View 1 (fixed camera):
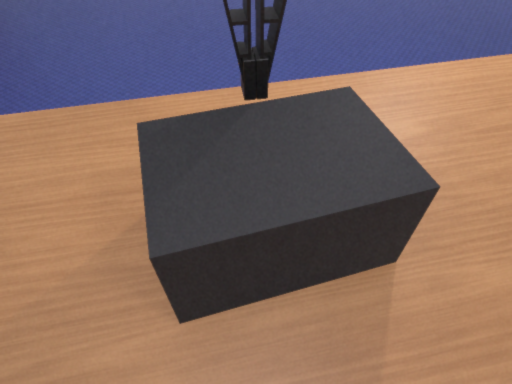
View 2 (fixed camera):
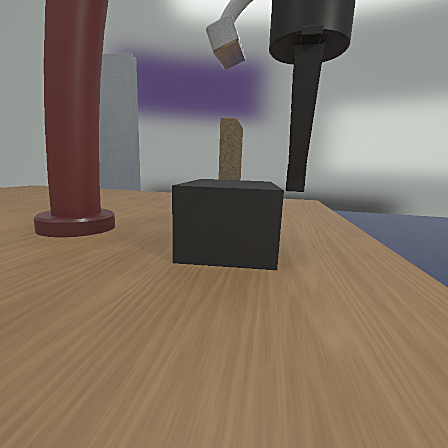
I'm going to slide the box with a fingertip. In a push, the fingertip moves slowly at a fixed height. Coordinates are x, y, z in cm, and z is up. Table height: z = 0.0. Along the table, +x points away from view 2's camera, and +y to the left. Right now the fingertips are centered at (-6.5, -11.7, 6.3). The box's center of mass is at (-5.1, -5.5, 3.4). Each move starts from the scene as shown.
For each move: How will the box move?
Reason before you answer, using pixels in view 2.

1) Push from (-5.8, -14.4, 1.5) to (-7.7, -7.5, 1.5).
Center of mass: (230, 214)
Path: (313, 235) to (250, 238)
Looking along the push, its line passes 3.0 cm left of the center of mass.
Pushing on the left turns it clockwise.
Answer: It slides, and turns clockwise by about 15° (seen from above).

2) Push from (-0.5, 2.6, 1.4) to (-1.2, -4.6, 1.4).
Center of mass: (230, 214)
Path: (165, 221) to (222, 224)
Looking along the push, its line passes 3.8 cm left of the center of mass.
Pushing on the left turns it clockwise.
Answer: It slides, and turns clockwise by about 25° (seen from above).

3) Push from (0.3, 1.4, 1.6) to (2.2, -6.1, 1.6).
Center of mass: (230, 214)
Path: (176, 218) to (233, 218)
Looking along the push, its line passes 7.0 cm left of the center of mass.
Pushing on the left turns it clockwise.
Answer: It slides, and turns clockwise by about 35° (seen from above).
